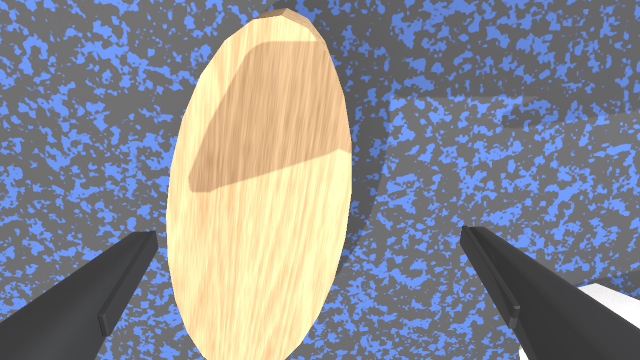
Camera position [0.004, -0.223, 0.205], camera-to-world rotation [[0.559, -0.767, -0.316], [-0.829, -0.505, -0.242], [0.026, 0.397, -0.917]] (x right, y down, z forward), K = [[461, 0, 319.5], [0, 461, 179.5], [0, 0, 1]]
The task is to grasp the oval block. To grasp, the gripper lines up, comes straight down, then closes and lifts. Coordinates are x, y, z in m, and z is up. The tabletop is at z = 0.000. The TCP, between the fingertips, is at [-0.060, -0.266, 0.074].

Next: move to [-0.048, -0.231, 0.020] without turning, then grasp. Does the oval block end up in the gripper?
Yes

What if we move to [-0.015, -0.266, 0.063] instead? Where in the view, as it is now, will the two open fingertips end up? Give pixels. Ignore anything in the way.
[232, 116] and [542, 113]

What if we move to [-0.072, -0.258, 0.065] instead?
[127, 240] and [412, 235]
